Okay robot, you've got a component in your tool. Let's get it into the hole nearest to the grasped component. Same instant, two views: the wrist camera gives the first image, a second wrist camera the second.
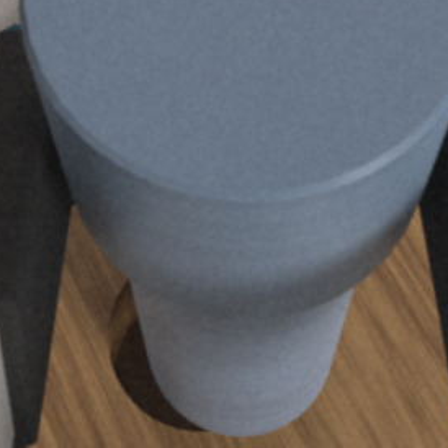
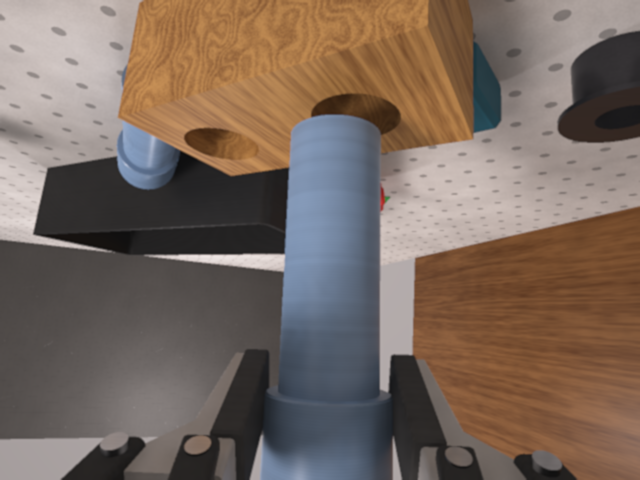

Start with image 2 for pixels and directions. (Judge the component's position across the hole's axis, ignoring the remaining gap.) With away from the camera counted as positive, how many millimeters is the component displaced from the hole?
-2 mm
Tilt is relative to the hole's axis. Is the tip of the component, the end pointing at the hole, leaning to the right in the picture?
No
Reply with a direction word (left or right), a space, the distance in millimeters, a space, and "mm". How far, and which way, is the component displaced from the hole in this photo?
left 6 mm
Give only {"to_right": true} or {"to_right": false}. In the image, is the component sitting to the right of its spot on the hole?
{"to_right": false}
